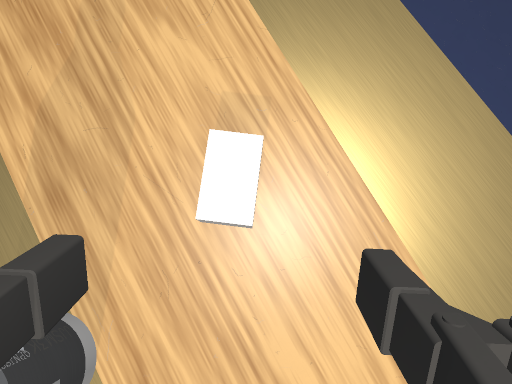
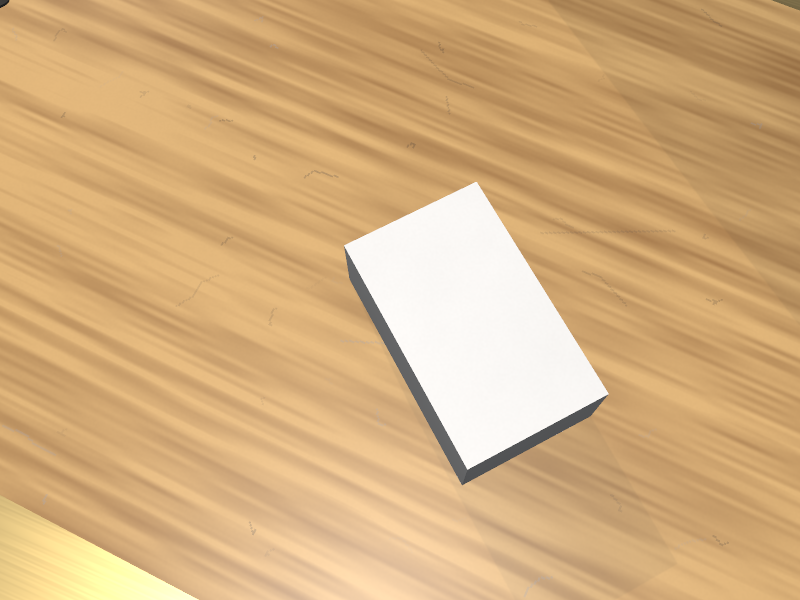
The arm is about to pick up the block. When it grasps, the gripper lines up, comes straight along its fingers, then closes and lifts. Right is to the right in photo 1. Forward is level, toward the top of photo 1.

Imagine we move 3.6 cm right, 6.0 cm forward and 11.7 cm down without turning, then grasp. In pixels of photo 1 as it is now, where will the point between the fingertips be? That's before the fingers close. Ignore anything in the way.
(287, 177)

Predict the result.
A finger hits the block on the way in.
